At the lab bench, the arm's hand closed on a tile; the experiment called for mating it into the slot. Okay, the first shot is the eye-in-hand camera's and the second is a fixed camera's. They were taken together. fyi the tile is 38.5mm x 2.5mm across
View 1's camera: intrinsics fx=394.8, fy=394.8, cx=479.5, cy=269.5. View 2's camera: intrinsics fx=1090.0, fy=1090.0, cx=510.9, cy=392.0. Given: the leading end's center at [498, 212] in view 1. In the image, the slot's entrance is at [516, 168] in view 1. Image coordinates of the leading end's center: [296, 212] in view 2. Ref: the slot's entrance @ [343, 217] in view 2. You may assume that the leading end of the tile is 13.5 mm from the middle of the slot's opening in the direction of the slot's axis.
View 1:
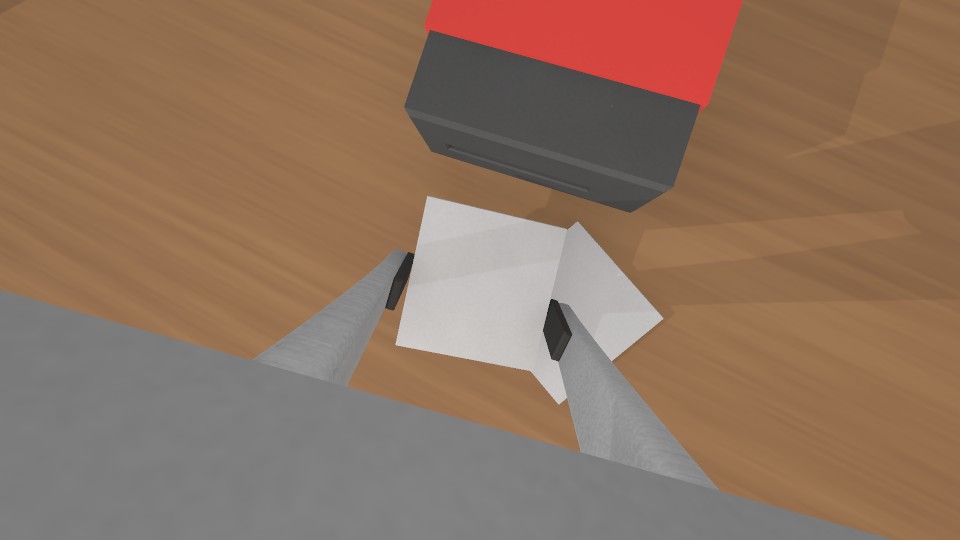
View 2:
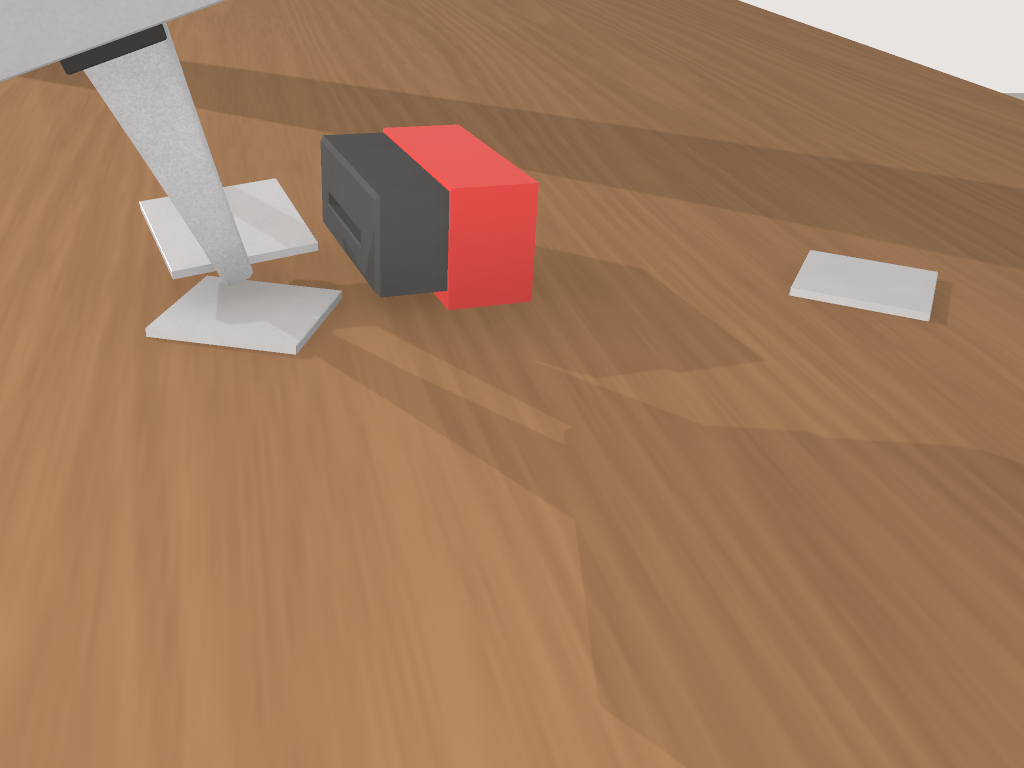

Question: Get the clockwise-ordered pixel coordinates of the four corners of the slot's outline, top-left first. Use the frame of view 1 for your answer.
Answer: [446, 144], [588, 187], [586, 191], [449, 149]
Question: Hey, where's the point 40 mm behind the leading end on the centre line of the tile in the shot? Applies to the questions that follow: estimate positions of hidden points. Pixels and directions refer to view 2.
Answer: [157, 238]
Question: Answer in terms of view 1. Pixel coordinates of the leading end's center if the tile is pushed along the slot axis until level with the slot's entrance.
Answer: [514, 165]
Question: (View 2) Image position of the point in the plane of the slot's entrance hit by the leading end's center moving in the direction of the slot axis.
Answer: [342, 209]
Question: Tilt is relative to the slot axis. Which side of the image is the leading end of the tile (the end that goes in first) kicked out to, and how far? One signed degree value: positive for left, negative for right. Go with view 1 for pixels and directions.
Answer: 6°
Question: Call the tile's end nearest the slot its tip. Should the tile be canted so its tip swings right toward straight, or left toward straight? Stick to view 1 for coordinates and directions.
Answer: Right
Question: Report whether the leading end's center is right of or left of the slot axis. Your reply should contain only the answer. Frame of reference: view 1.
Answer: left
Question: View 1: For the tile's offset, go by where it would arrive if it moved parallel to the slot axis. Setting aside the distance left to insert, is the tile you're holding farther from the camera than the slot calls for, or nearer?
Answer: Nearer
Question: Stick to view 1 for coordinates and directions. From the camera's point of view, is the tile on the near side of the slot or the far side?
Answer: The near side.
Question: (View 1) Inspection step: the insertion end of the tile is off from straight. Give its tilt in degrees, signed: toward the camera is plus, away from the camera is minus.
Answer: 4°
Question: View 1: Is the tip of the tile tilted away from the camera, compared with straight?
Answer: No
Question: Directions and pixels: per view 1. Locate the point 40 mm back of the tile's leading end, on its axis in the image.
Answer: [465, 355]
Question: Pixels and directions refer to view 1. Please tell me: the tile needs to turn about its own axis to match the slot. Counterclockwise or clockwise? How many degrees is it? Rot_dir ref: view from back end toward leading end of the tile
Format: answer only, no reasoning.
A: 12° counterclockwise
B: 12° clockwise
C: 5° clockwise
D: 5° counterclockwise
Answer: A
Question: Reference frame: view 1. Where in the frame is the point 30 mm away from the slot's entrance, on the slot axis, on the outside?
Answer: [481, 271]
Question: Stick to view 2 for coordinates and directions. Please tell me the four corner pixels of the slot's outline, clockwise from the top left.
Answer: [327, 190], [360, 232], [360, 246], [327, 203]
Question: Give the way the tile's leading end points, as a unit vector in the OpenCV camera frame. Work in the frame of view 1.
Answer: [0.22, -0.97, -0.07]
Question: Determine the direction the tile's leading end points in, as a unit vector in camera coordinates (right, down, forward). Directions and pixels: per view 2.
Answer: [0.89, -0.24, 0.39]
